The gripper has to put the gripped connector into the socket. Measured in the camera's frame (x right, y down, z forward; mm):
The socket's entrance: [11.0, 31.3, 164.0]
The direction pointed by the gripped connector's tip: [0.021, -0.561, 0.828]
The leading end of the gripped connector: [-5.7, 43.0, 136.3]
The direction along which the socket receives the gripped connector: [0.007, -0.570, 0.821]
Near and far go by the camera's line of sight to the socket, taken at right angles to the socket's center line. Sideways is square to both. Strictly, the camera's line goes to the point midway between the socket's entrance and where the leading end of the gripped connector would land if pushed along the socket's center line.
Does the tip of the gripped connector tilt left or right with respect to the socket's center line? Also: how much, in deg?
1° right
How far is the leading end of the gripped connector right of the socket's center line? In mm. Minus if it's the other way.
-16
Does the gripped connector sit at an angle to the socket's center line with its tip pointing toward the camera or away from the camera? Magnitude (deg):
1° away
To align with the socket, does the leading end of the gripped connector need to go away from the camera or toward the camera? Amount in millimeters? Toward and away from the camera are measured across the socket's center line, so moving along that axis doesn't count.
6 mm away
